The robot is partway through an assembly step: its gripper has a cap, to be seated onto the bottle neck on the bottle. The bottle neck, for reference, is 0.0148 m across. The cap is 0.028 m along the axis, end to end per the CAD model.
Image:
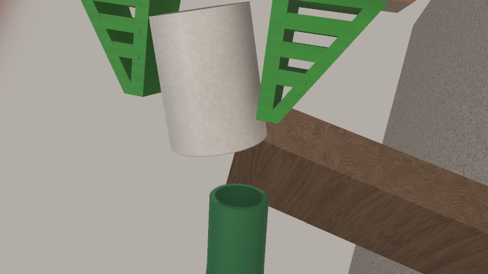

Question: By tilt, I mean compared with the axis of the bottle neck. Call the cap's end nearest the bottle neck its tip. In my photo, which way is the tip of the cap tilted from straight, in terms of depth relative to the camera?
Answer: Toward the camera
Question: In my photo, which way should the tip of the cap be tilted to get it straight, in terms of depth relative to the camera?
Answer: Away from the camera
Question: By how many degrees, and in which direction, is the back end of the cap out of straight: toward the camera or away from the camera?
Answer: 2.6°, away from the camera
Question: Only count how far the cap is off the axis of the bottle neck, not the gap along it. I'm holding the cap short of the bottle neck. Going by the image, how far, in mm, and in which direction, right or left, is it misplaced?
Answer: 5 mm, left
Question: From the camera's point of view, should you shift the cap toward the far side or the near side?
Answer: The far side
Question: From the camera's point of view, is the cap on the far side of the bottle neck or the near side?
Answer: The near side
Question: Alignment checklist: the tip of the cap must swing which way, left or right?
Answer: left
